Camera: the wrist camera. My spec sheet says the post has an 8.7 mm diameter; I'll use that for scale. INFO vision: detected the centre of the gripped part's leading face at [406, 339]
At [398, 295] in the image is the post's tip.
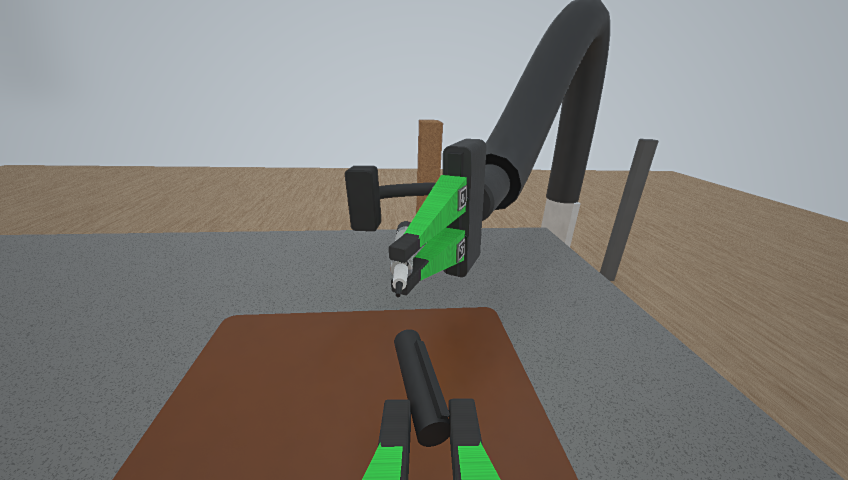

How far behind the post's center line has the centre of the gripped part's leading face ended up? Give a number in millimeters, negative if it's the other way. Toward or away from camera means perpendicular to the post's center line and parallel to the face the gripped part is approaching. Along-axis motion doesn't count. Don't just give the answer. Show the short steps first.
Leading end at [406, 339], post at [398, 295]
Gap along the axis ≈ 29.3 mm
Pushed straight on, it lands at [409, 302]
Its miss has a component of 6.1 px away from the viewer
Scale that way ≈ 1.52 px/mm
Offset = 6.1 / 1.52 = 4.0 mm
Answer: 4.0
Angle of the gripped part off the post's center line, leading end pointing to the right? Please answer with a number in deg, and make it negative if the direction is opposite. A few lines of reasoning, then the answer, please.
Leading end at [406, 339]
30 mm back along its center line: [422, 391]
If it were straight, that would be at [403, 393]
The difference has a component of 18.7 px to the right
At about 2.56 px/mm, that's 18.7 / 2.56 = 7.3 mm
Its back end leans asin(7.3 / 30) = 14° that way, so its leading end points to the left
Answer: -14
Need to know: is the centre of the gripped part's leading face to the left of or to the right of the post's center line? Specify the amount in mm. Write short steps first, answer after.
Leading end at [406, 339], post at [398, 295]
Gap along the axis ≈ 29.3 mm
Pushed straight on, it lands at [409, 302]
Its miss has a component of 11.9 px to the right
Scale that way ≈ 1.83 px/mm
Offset = 11.9 / 1.83 = 6.5 mm
Answer: Right, 6.5 mm
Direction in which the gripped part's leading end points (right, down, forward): [-0.24, -0.42, 0.88]
